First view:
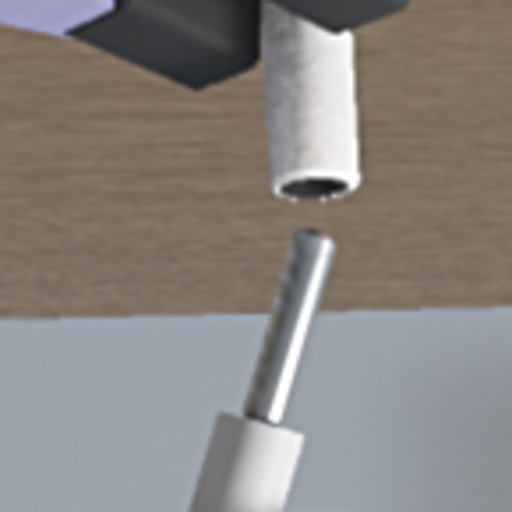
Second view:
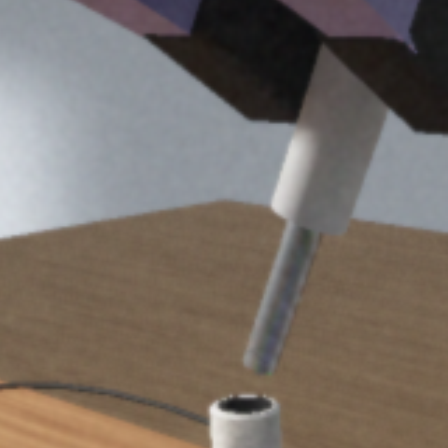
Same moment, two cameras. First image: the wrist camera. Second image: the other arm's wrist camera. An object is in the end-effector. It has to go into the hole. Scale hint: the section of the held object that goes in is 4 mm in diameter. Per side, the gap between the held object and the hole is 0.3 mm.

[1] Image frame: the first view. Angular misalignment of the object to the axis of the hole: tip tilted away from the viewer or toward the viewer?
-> Toward
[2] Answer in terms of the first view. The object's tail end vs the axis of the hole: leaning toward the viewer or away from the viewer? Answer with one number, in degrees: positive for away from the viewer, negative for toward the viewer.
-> +6
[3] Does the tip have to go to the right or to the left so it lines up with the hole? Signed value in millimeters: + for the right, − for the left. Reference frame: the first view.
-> 0.0
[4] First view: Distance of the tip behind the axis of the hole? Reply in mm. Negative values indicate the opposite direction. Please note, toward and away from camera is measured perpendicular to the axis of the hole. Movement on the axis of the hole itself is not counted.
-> +2.7
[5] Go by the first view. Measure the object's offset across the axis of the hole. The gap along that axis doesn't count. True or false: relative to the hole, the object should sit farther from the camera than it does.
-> False
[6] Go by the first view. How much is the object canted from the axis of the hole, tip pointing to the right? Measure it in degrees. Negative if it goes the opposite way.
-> +20
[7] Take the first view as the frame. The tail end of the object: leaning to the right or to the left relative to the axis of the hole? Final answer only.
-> Left
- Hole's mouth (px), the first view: (314, 187)
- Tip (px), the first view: (317, 233)
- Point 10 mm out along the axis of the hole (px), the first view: (320, 299)
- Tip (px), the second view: (258, 369)
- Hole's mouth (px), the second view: (245, 404)
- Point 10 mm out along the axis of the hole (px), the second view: (241, 316)
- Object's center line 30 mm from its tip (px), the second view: (348, 101)
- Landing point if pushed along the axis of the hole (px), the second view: (259, 398)
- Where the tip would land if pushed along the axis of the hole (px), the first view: (315, 196)
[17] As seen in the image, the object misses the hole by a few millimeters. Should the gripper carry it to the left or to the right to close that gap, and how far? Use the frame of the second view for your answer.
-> To the left, 1.6 mm
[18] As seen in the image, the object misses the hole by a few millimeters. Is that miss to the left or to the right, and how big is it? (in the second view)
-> To the right, 1.6 mm
